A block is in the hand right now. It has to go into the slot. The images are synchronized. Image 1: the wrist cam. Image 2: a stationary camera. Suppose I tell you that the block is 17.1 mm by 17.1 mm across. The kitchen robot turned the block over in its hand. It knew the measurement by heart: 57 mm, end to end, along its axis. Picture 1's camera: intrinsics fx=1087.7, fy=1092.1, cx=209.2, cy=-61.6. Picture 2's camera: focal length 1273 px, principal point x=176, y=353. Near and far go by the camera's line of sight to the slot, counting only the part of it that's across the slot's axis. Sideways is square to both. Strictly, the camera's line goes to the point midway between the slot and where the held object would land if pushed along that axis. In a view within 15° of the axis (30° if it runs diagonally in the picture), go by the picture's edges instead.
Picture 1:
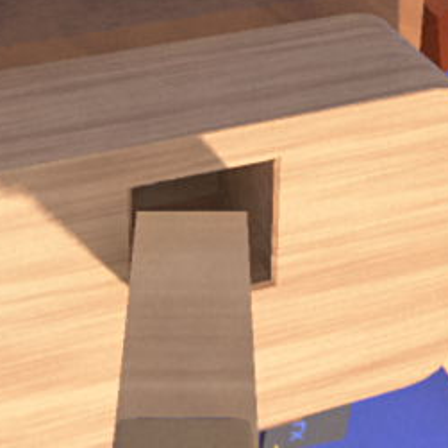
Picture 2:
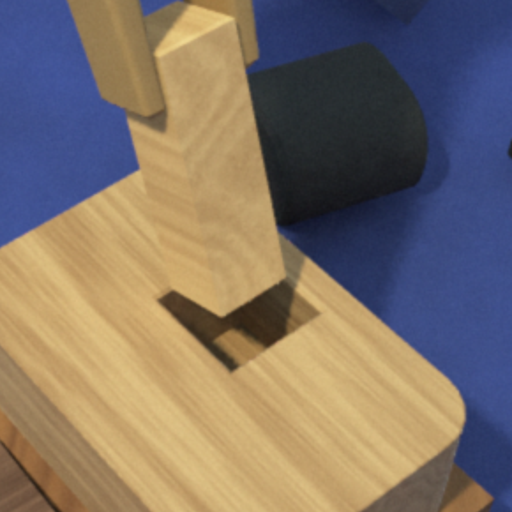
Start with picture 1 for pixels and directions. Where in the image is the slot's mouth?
x=205, y=239
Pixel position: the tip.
x=192, y=254
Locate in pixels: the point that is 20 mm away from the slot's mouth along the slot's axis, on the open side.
x=251, y=320
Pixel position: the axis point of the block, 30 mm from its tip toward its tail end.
x=188, y=397
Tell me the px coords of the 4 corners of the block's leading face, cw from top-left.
x=140, y=212, x=242, y=212, x=241, y=295, x=143, y=295
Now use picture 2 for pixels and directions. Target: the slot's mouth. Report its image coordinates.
x=238, y=303
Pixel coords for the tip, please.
x=228, y=285
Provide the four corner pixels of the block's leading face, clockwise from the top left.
x=176, y=290, x=234, y=255, x=282, y=279, x=222, y=317
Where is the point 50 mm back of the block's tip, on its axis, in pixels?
x=177, y=62
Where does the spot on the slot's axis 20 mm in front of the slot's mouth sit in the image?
x=241, y=238
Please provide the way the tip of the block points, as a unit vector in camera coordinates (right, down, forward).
[0.21, 0.79, 0.58]
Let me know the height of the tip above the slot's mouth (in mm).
2.9 mm
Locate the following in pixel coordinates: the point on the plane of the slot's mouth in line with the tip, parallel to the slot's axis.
x=228, y=294
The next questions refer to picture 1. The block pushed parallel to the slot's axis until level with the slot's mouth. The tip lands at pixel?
x=186, y=243
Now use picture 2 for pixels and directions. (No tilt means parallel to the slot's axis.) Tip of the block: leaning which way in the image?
Right
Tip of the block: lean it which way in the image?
Left
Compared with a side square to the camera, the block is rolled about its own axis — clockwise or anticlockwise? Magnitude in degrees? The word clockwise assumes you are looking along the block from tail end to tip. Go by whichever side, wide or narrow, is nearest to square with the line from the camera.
anticlockwise, 31°
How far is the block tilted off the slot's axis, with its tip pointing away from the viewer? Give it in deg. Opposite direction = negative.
-16
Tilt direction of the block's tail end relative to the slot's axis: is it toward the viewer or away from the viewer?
away
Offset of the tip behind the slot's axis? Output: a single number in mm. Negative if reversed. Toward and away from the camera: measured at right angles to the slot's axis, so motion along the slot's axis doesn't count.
2.5
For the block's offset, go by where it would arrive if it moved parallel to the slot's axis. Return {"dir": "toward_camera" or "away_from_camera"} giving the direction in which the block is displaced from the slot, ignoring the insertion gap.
{"dir": "away_from_camera"}
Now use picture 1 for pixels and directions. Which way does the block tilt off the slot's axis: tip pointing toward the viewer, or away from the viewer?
away
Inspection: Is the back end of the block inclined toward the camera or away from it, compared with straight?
The back end is inclined 9° toward the camera.
